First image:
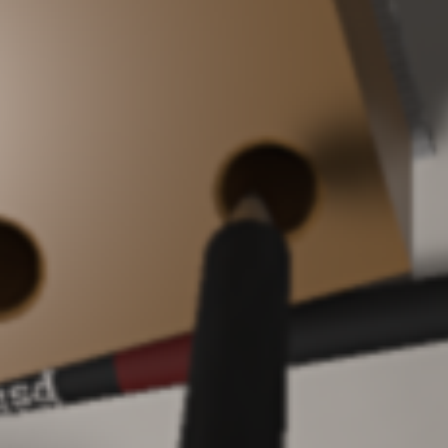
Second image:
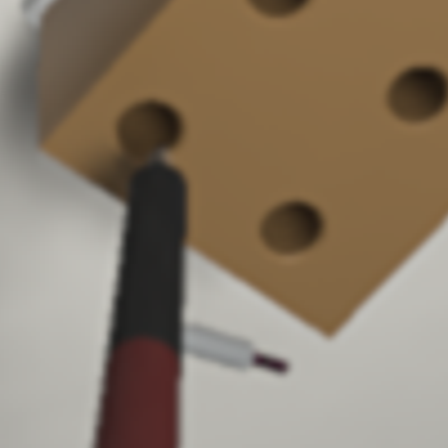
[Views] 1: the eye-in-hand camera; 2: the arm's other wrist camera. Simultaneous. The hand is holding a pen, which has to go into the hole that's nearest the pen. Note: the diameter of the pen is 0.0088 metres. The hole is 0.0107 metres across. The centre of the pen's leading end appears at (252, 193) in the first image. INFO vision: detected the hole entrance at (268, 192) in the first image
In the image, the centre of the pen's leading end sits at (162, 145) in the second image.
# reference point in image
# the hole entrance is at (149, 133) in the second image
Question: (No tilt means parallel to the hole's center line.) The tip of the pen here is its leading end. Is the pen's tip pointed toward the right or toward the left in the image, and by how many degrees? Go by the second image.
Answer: Toward the right, 7°
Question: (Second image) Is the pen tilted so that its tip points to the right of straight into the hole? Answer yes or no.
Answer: yes
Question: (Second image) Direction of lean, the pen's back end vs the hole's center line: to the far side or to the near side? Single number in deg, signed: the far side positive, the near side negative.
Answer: -7
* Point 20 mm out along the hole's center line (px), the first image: (250, 254)
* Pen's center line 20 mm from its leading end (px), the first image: (245, 288)
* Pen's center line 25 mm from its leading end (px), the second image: (155, 227)
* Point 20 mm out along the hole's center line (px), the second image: (161, 206)
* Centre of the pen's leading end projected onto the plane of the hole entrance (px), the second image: (159, 133)
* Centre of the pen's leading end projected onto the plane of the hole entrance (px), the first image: (256, 183)
